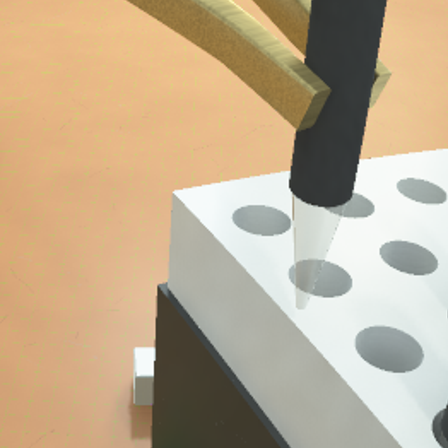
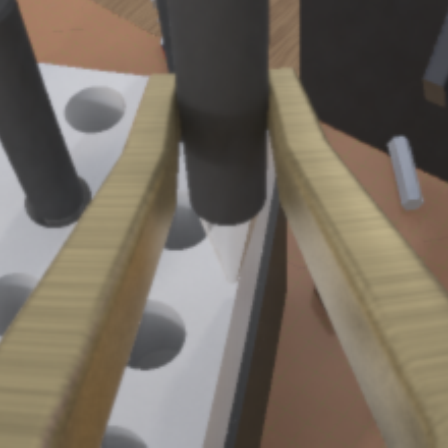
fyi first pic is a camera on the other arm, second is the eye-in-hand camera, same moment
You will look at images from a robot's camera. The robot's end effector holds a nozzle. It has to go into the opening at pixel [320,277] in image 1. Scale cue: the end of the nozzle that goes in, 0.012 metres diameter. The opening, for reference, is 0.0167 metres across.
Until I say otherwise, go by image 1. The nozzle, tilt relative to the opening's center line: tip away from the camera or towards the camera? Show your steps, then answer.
If it were straight, the nozzle would be seen about 54° from end-on
It's seen about 51° from end-on
Its back end leans 54 - 51 = 3° towards the camera, so its tip points away from the camera
Answer: away

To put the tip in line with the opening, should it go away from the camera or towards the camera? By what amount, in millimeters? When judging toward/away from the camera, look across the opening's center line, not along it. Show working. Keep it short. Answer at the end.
Image 1: tip at (300, 306), opening at (320, 277)
Image 2: tip at (232, 278), opening at (145, 334)
Let g be the gap along the axis, d the offset away from image 1's camera, and s the offset to the right in image 1
s ≈ -3.4 mm
In image 1 it looks -7.5 mm out along the axis: 0.83 g + 0.56 d + 0.01 s = -7.5
In image 2 it looks 20.9 mm across the axis (right is positive): -0.96 d - 0.27 s = 20.9
Solving: g = 5.0 mm, d = -20.8 mm
Answer: away, 20.8 mm

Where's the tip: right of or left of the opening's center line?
left

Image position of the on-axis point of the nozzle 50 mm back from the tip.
(333, 111)

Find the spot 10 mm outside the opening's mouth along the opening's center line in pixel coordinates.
(326, 245)

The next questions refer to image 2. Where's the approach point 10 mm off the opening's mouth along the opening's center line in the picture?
(137, 315)

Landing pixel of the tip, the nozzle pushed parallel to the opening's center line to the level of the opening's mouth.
(233, 288)

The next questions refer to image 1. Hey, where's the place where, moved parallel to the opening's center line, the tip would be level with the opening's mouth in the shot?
(297, 323)

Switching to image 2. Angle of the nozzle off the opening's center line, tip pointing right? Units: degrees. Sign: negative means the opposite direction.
-2

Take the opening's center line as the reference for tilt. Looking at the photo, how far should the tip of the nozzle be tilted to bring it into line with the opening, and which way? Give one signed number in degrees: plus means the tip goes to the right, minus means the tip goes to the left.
2°
